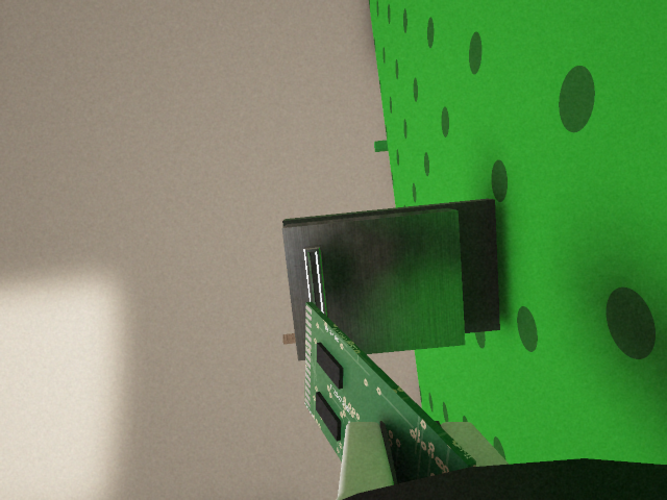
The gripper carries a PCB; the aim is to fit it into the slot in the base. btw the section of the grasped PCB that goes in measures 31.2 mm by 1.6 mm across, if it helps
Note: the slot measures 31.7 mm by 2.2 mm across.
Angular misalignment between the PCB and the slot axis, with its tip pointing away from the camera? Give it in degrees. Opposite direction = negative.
-4
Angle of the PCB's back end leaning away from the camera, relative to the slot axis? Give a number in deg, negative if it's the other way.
4
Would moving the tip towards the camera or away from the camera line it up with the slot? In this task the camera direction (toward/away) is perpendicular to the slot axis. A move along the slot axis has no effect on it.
Towards
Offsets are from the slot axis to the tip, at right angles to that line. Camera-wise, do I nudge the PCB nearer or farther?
nearer
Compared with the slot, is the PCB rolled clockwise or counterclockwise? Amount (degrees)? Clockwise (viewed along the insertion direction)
Clockwise, 6°
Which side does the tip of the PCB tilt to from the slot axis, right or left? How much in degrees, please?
Left, 27°
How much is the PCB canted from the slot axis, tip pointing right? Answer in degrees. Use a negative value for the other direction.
-27
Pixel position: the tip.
(307, 354)
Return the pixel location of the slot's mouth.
(316, 294)
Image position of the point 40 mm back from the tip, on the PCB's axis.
(387, 455)
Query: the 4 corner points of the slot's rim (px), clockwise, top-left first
(309, 253), (315, 252), (324, 333), (318, 334)
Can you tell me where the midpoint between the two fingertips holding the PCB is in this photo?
(408, 457)
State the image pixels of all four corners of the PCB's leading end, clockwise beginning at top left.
(305, 302), (311, 301), (309, 402), (304, 403)
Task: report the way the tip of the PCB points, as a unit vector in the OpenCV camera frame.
[-0.43, -0.27, 0.86]
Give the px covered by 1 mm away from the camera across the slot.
2.6
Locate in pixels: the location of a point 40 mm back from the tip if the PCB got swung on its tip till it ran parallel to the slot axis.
(293, 445)
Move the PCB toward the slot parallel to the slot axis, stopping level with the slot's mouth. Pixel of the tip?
(315, 305)
